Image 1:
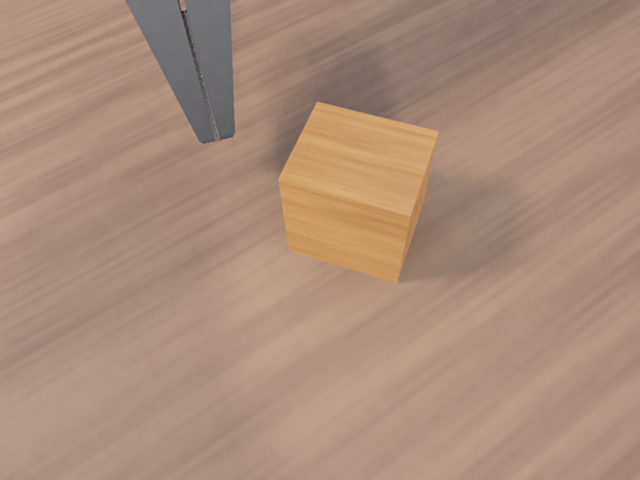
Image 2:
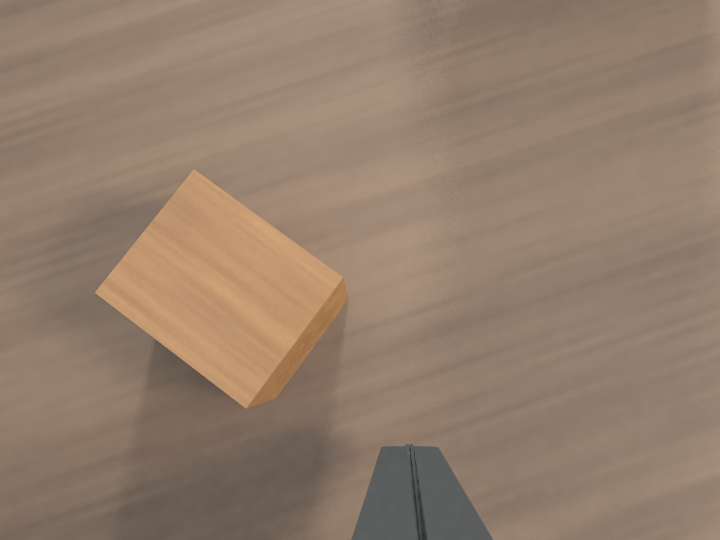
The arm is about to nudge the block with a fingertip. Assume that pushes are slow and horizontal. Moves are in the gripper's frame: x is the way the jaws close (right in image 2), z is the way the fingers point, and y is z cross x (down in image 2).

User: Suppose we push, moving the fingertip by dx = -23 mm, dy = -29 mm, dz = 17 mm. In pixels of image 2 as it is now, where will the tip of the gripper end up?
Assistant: [311, 310]

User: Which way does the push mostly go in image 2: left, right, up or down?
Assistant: up

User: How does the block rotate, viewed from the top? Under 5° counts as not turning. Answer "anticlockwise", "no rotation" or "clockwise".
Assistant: anticlockwise
